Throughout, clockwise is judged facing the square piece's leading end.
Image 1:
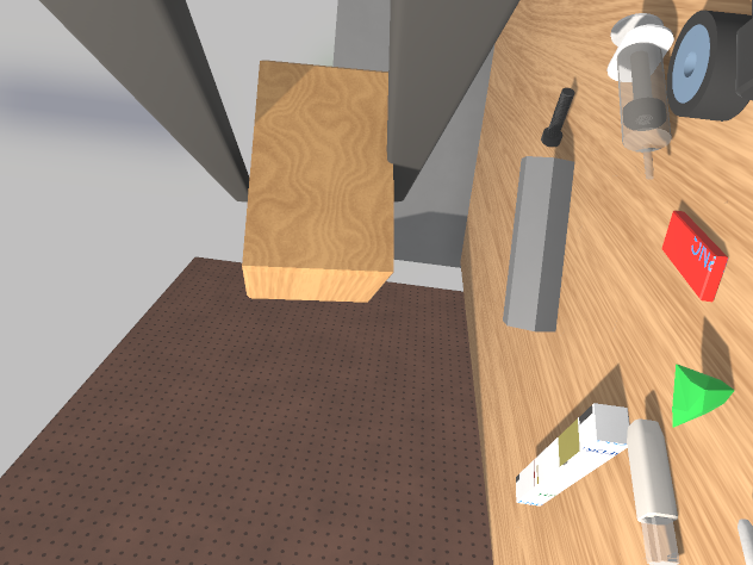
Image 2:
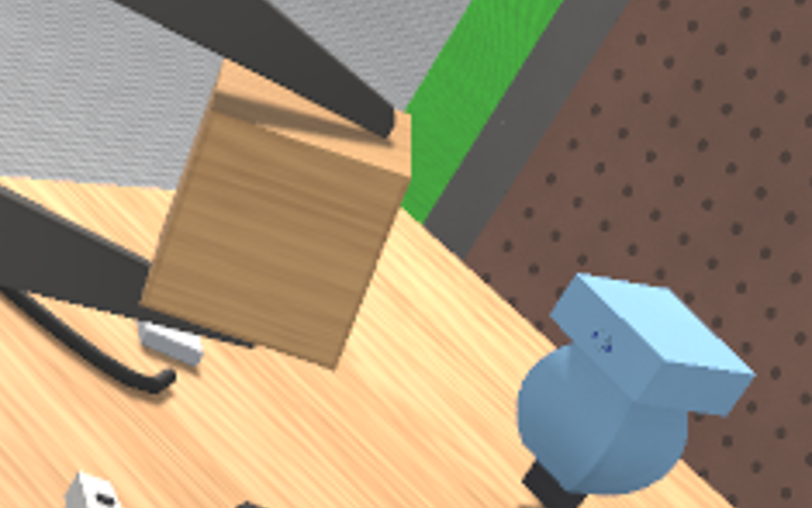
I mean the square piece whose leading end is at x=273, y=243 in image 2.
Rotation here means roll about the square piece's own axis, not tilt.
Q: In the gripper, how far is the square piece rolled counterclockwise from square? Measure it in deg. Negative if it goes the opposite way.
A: +10

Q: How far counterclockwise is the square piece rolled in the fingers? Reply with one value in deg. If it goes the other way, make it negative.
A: +10
